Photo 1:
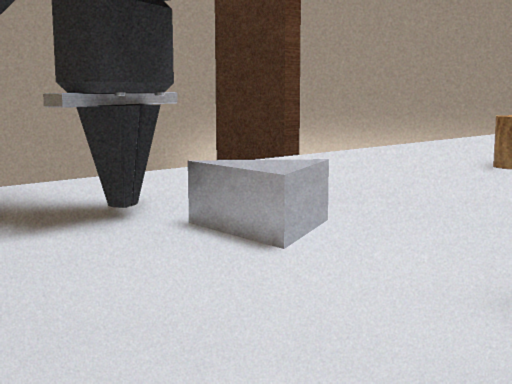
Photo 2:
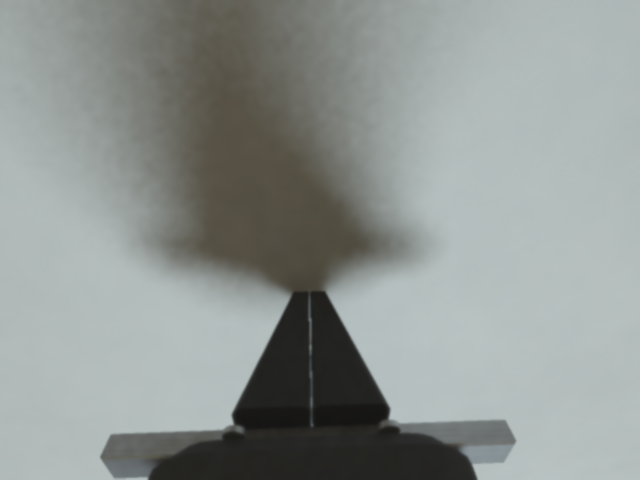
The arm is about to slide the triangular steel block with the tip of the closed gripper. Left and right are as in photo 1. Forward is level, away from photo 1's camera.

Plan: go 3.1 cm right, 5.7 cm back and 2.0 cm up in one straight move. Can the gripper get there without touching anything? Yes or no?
Yes
